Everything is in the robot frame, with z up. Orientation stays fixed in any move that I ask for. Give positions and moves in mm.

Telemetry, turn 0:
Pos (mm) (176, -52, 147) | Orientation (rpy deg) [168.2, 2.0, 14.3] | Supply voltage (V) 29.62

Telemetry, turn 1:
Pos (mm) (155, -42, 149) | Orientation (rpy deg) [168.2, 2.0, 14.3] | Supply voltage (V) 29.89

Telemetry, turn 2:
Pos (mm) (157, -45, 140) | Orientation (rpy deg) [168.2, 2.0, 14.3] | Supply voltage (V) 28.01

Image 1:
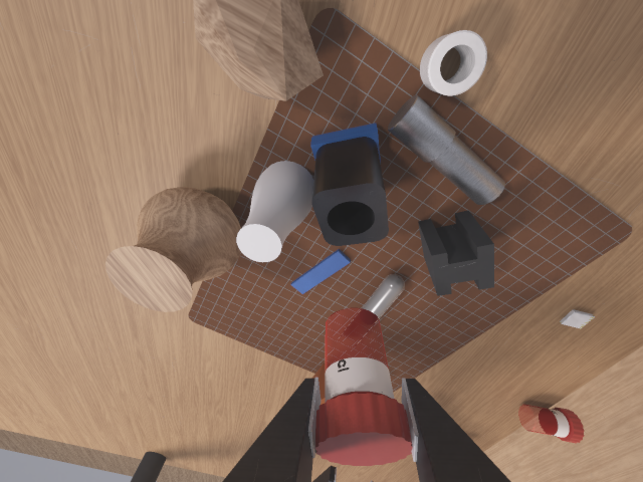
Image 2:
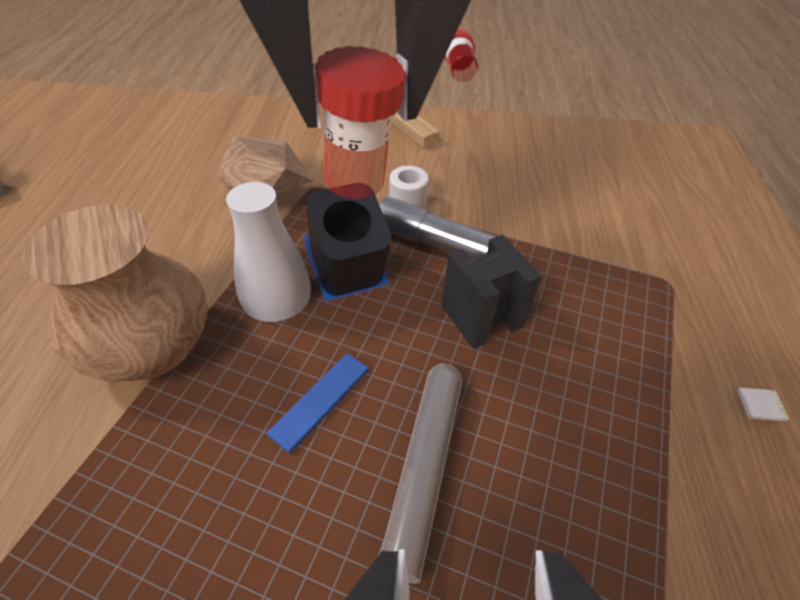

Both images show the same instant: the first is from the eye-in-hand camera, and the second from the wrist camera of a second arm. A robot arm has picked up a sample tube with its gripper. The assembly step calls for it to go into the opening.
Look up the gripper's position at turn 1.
(155, -42, 149)
